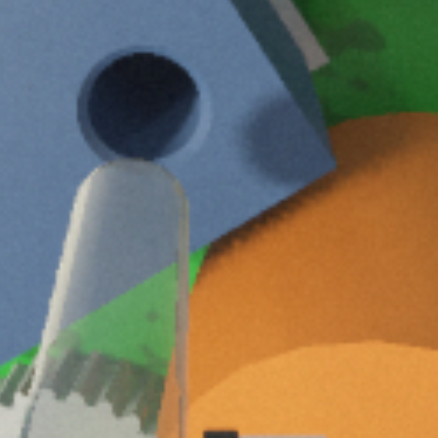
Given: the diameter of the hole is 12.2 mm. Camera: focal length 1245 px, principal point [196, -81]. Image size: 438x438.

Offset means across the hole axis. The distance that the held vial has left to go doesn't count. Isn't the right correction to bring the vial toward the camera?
Yes
